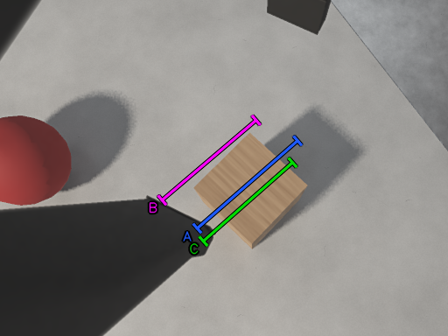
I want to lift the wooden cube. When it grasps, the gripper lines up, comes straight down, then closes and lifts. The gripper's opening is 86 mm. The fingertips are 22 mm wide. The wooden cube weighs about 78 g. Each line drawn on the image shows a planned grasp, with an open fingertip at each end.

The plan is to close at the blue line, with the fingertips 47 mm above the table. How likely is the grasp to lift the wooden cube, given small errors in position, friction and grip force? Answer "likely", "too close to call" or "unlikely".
likely
